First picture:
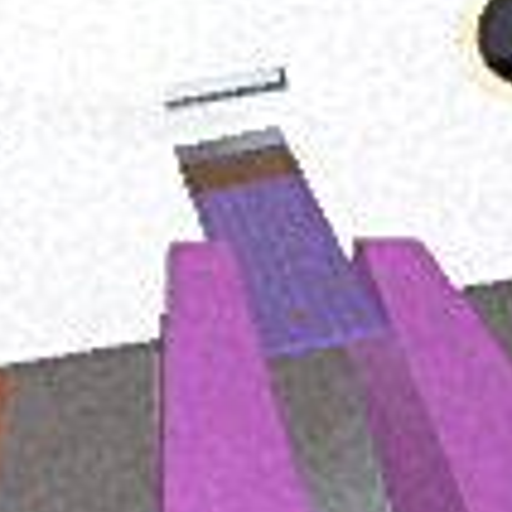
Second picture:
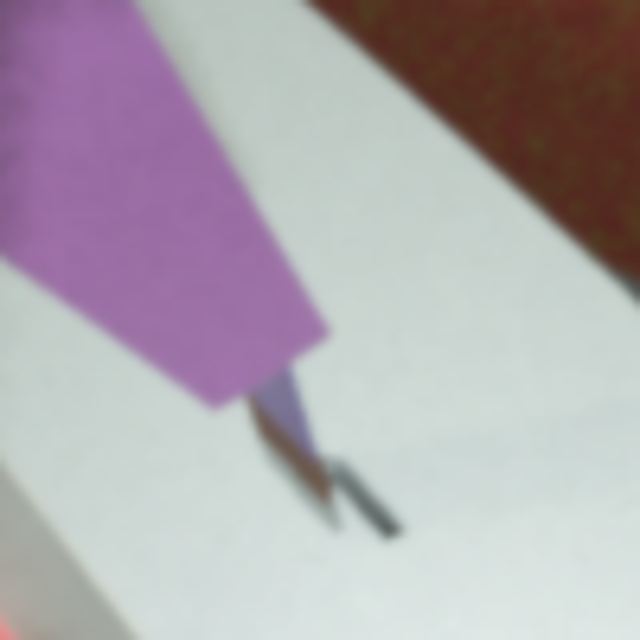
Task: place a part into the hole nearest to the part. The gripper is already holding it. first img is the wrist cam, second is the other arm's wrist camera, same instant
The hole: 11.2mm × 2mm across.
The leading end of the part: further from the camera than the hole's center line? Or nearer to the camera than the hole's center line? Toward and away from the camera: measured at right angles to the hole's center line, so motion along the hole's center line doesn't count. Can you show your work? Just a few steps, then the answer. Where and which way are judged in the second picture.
The second picture: tip at (305, 495), hole at (358, 493)
The first picture: tip at (226, 140), hole at (226, 88)
Let g be the gap along the axis, d the offset away from the second picture's camera, and s the offset to the right in the second picture
s ≈ -4.3 mm
In the second picture it looks -0.1 mm out along the axis: 0.69 g + 0.72 d + 0.01 s = -0.1
In the first picture it looks 3.9 mm out along the axis: 0.23 g - 0.79 d - 0.56 s = 3.9
Solving: g = 1.4 mm, d = -1.5 mm
So: nearer
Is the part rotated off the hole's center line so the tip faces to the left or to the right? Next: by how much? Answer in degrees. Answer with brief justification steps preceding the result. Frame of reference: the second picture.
Tip at (305, 495)
10 mm back along its center line: (280, 420)
If it were straight, that would be at (300, 408)
The difference has a component of 20.5 px to the left
At about 12.79 px/mm, that's 20.5 / 12.79 = 1.6 mm
Its tail end leans asin(1.6 / 10) = 9° that way, so its tip points to the right
So: 9° right
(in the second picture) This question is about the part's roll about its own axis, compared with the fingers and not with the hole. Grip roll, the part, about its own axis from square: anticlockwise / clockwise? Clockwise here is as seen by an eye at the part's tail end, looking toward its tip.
anticlockwise
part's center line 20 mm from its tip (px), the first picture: (270, 239)
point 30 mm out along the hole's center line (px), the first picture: (279, 165)
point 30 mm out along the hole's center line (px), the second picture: (350, 213)
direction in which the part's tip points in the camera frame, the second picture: [0.21, 0.46, 0.87]
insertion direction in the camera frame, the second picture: [0.05, 0.56, 0.82]
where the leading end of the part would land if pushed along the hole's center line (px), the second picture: (305, 507)
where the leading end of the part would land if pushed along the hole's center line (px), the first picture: (224, 136)
